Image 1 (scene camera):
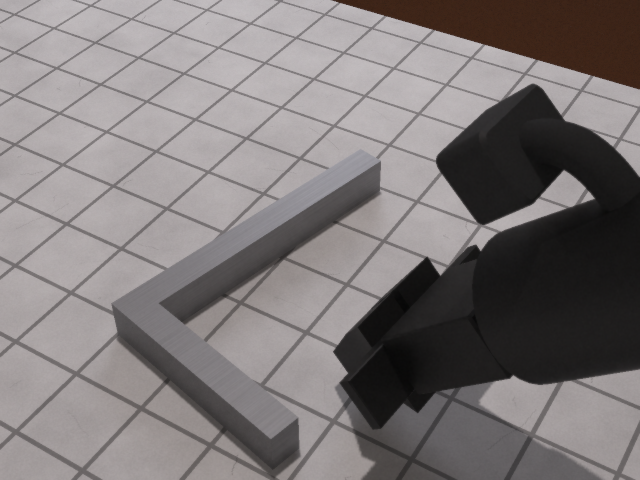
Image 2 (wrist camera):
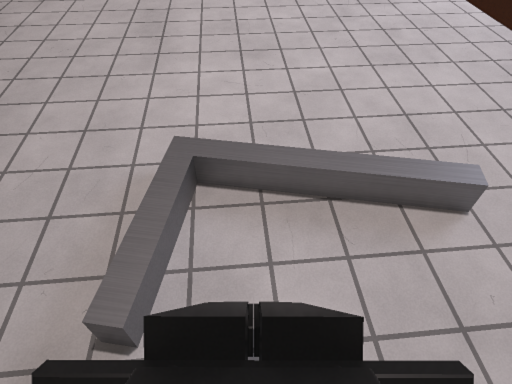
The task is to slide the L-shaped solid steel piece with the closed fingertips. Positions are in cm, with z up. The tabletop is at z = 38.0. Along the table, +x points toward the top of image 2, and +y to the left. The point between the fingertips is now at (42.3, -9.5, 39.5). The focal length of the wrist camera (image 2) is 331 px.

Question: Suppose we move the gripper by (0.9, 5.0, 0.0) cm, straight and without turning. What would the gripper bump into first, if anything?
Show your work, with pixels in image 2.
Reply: Path of the gripper's tip: (253, 315) to (124, 292)
Height above the table: 1.5 cm to 1.5 cm
After 3.4 cm, a finger hits the L-shaped solid steel piece at (122, 328).
Answer: The L-shaped solid steel piece
